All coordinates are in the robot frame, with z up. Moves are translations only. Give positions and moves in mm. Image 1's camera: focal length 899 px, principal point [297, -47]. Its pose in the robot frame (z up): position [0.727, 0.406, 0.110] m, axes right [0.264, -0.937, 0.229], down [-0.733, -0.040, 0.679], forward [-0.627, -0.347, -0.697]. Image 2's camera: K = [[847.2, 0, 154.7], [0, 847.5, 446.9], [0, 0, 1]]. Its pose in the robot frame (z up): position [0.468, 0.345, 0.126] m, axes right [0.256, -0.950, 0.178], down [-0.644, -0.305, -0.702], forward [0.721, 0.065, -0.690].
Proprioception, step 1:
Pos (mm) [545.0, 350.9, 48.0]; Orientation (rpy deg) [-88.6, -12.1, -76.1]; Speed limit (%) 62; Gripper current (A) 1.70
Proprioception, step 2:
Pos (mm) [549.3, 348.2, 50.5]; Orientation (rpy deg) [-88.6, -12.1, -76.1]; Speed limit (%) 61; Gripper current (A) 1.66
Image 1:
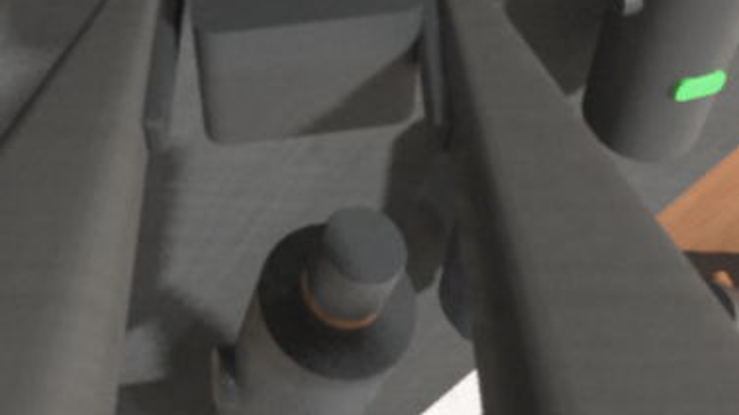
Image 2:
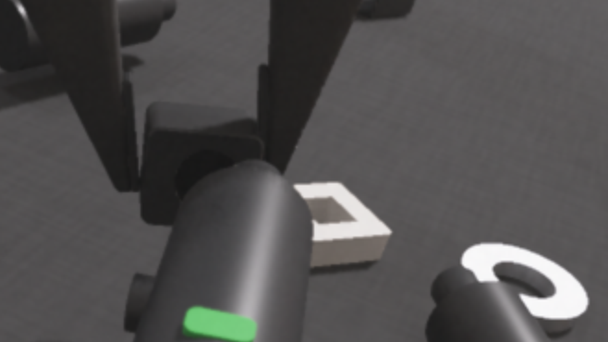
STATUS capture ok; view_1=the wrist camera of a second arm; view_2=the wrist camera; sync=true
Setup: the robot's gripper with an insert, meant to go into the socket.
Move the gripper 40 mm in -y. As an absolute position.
[549.3, 308.2, 50.5]

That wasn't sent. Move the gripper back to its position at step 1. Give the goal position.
[545.0, 350.9, 48.0]
